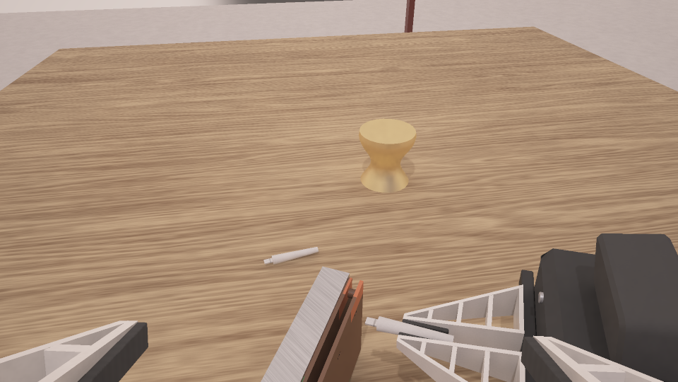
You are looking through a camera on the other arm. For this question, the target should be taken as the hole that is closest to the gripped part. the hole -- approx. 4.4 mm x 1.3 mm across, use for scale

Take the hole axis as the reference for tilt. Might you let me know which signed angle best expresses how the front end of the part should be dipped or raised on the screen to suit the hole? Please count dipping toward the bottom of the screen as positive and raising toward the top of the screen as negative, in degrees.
-3°
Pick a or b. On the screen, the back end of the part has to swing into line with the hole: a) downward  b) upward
a
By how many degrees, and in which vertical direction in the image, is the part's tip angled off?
3° down
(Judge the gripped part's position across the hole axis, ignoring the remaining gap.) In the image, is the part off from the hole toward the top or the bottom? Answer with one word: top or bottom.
bottom
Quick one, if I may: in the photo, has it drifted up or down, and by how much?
Down, 1.6 mm
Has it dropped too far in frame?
Yes
